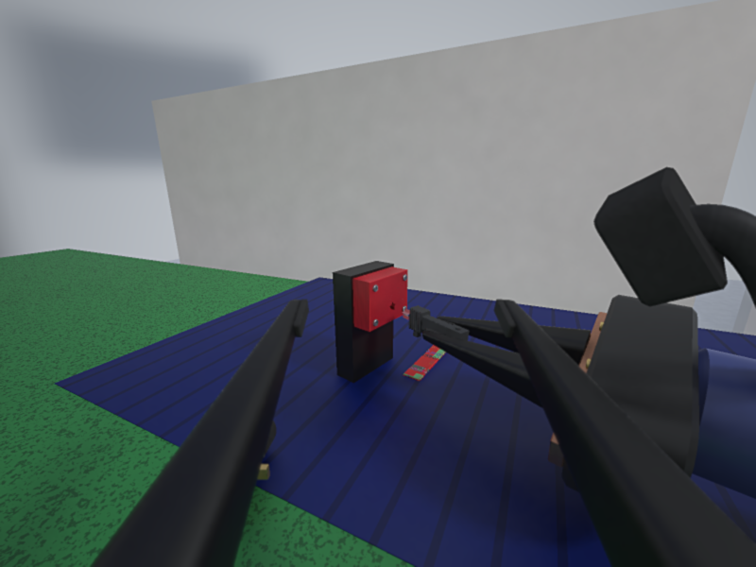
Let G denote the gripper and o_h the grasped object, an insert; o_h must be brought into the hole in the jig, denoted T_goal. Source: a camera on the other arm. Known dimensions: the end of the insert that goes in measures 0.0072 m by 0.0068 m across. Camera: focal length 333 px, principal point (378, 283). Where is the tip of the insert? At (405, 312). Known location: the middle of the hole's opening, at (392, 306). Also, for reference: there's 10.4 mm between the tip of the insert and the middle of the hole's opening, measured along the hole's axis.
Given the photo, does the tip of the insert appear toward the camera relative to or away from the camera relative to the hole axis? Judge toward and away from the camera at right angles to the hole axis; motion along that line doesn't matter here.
Away
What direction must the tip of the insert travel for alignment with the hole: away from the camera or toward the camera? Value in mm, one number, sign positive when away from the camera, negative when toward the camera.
-3.5
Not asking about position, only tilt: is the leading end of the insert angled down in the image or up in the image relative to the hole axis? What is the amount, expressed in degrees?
Up, 7°
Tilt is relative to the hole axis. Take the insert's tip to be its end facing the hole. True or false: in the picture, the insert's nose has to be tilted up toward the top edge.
False
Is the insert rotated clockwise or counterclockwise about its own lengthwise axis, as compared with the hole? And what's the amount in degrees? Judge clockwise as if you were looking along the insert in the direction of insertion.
Hard to tell from this view: somewhere between 31° clockwise and 14° counterclockwise. A closer look or another angle would help.
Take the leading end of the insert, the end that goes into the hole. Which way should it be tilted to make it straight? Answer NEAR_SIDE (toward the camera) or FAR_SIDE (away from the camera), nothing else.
NEAR_SIDE
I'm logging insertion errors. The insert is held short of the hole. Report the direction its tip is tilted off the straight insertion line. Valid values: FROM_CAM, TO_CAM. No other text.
FROM_CAM
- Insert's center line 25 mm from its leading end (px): (428, 323)
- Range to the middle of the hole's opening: 26.3 cm
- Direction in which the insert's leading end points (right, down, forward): [-0.61, -0.24, 0.75]
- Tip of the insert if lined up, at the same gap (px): (403, 309)
